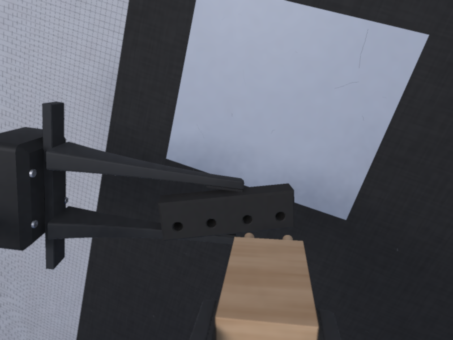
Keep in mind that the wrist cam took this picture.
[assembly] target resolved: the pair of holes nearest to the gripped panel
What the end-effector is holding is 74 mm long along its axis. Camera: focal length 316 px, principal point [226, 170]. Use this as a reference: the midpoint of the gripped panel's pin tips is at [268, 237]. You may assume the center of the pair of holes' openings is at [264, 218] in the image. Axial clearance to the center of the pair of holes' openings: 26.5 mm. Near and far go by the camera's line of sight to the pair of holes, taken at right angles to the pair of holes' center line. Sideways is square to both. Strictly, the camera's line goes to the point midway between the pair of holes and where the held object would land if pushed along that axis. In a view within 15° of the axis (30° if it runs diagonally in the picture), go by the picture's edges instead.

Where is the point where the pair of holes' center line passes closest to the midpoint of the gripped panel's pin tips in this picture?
[271, 237]

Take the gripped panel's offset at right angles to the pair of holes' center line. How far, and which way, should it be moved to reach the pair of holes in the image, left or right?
2 mm right

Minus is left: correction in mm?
2 mm

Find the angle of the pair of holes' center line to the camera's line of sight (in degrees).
27

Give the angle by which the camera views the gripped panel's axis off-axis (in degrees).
28

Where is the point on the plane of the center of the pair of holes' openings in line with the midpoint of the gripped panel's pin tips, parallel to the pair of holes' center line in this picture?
[260, 218]

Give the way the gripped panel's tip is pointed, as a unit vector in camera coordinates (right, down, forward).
[0.14, -0.28, 0.95]

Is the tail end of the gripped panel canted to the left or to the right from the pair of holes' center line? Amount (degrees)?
11° left

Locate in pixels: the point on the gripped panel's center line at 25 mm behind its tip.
[267, 261]

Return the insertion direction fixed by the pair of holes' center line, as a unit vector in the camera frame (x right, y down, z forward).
[-0.06, -0.27, 0.96]
